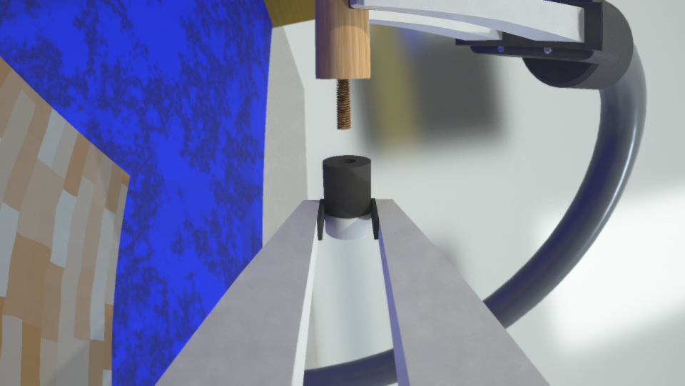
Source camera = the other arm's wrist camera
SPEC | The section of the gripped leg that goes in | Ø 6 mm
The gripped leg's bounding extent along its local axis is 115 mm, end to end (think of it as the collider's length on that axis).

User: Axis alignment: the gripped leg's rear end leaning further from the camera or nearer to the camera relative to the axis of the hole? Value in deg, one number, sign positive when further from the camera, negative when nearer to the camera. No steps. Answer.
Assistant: 0

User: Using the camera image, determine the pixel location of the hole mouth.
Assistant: [346, 161]

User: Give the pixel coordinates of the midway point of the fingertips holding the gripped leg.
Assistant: [335, 1]

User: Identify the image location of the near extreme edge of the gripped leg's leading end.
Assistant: [343, 129]

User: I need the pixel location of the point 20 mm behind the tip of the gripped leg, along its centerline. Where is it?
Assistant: [343, 78]

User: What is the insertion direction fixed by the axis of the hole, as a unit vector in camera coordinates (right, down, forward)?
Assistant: [0.02, 0.95, 0.33]

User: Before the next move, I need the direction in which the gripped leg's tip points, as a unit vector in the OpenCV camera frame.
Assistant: [0.02, 0.95, 0.32]

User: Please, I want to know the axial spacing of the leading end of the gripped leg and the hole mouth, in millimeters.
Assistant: 13.6

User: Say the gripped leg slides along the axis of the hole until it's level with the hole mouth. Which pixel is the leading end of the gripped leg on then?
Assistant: [344, 161]
